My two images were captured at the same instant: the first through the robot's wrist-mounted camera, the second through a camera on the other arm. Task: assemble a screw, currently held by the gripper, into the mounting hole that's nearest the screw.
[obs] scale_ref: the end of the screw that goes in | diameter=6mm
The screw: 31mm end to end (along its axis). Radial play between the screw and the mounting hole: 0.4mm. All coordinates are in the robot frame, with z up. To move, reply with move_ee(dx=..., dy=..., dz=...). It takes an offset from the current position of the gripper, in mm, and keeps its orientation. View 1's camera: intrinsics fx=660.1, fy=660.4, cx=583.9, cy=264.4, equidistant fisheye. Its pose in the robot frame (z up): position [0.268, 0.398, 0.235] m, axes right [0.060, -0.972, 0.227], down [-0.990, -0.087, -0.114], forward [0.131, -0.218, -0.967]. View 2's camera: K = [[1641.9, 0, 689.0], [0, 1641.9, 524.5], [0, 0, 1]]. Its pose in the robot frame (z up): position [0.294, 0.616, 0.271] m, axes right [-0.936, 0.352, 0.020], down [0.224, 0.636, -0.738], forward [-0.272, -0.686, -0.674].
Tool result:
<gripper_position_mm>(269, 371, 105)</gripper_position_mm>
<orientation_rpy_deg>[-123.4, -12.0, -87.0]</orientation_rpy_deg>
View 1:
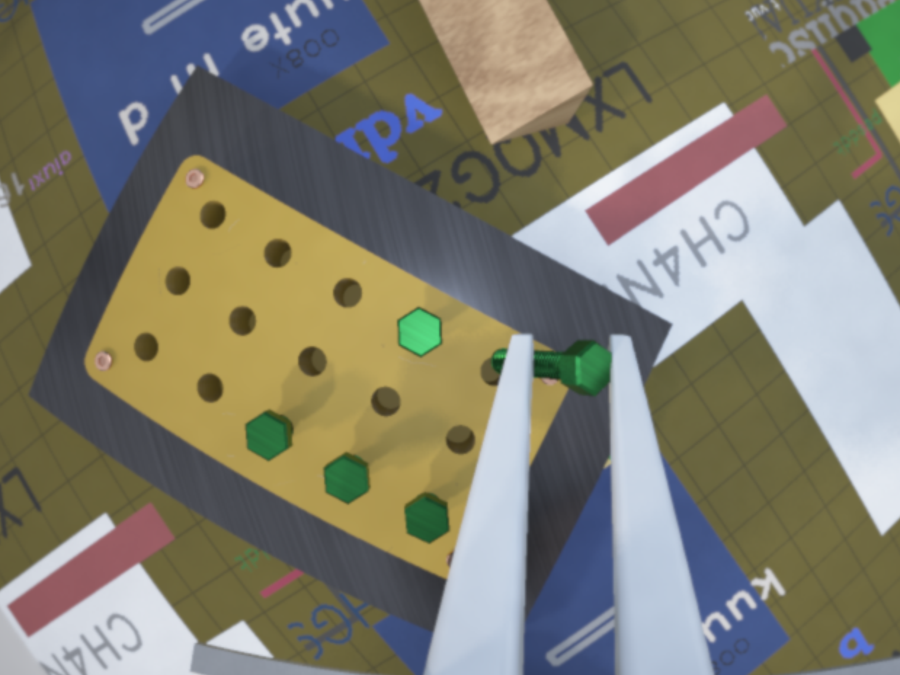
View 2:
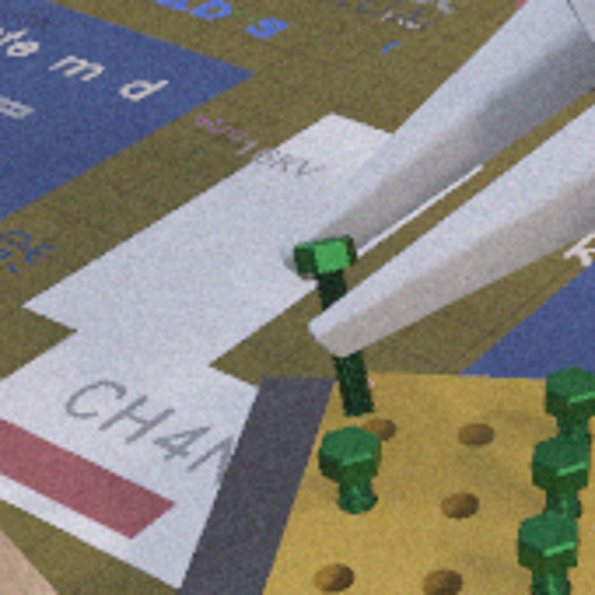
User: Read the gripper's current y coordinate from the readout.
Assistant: 371
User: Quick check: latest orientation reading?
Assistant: [-123.4, -12.0, -87.0]
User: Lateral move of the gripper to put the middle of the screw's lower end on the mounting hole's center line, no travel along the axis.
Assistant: move_ee(dx=-3, dy=1, dz=0)
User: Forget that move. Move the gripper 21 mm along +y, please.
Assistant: move_ee(dx=0, dy=21, dz=0)
